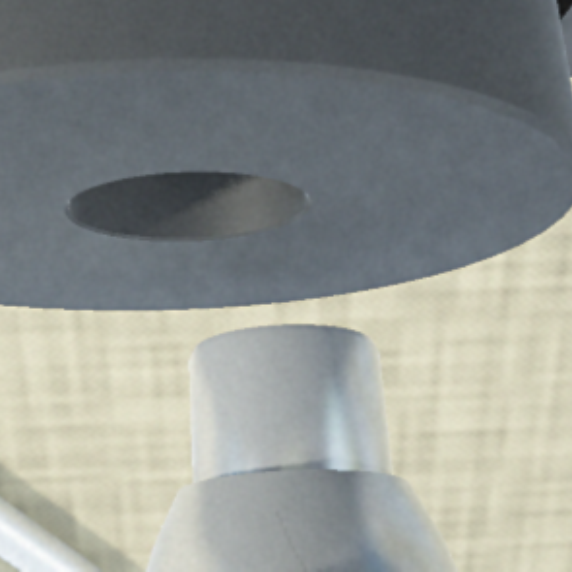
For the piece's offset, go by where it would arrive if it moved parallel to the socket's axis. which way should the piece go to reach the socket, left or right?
left
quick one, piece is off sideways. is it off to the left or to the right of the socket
to the right
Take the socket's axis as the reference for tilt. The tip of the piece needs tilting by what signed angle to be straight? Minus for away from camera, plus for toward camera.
+5°
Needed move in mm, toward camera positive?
10.0 mm
